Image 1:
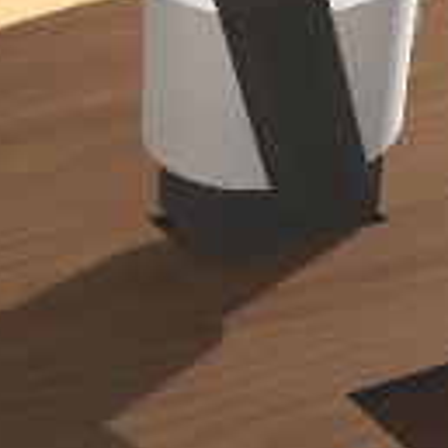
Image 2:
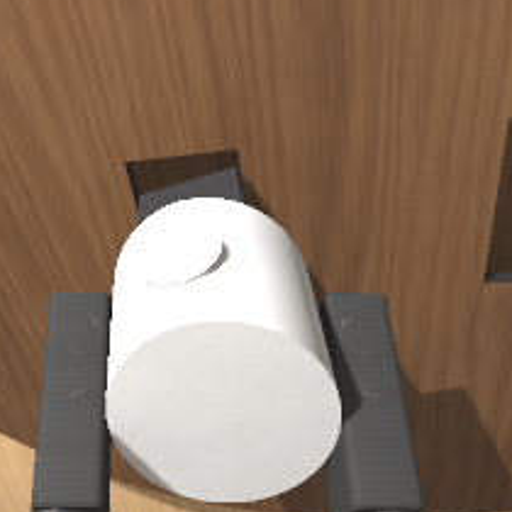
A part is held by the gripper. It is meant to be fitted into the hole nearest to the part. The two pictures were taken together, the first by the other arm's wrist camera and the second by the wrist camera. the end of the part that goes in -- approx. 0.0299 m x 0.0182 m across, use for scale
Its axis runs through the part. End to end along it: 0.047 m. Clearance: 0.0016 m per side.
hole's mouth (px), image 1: (267, 219)
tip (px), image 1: (267, 214)
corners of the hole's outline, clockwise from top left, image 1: (147, 218), (324, 173), (389, 220), (205, 269)
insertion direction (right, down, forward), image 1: [0.04, 0.87, 0.49]
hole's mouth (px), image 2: (195, 232)
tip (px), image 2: (207, 243)
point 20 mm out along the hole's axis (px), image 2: (177, 296)
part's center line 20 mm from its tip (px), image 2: (213, 308)
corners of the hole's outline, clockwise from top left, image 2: (124, 162), (237, 149), (258, 293), (162, 298)
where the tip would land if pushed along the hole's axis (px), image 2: (209, 236)
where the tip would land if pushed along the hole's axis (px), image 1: (268, 227)
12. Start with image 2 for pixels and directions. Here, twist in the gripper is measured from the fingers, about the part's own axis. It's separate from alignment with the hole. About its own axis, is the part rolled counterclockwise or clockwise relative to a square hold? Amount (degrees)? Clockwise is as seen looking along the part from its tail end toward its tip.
19° counterclockwise
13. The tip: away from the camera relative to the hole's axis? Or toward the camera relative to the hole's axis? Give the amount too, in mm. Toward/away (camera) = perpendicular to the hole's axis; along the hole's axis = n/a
0 mm
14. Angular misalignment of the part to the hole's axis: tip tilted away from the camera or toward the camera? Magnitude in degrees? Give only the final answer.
4° away
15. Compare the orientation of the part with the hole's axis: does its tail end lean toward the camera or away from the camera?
toward
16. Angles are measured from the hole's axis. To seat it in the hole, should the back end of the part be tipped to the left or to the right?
left
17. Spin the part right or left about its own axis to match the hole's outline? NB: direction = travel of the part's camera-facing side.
right
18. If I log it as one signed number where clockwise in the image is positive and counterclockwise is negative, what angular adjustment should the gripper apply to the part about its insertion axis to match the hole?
6°
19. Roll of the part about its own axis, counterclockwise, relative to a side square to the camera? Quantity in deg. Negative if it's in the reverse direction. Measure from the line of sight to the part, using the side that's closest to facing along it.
11
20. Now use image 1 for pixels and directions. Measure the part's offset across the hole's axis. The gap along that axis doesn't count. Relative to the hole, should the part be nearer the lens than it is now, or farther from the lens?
Farther
